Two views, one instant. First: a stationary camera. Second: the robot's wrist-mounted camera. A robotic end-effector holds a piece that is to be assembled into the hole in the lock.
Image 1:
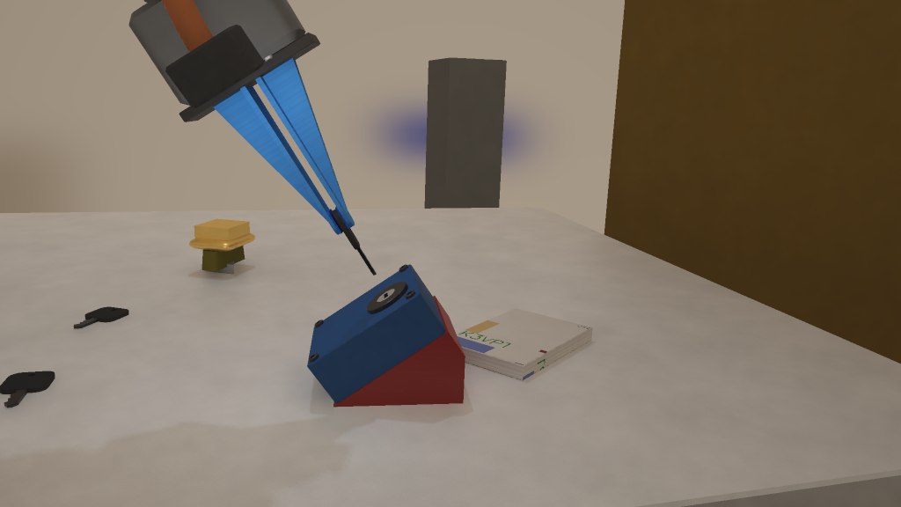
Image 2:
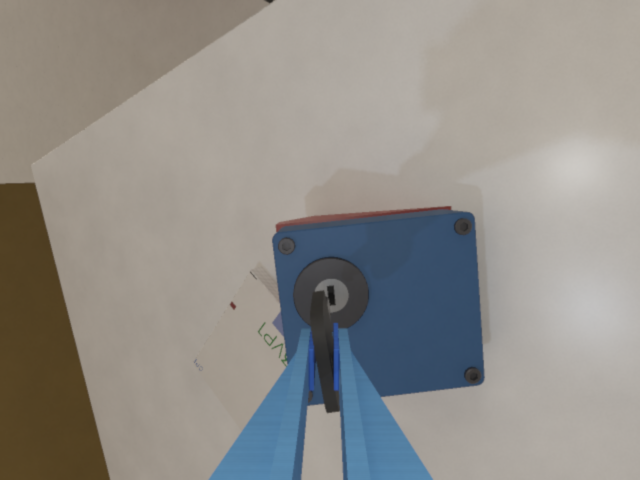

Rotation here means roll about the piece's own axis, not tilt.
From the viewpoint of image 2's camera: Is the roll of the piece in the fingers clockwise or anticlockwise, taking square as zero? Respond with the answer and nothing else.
anticlockwise

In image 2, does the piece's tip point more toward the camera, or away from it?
away

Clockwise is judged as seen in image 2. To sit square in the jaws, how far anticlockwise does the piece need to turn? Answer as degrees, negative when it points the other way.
-9
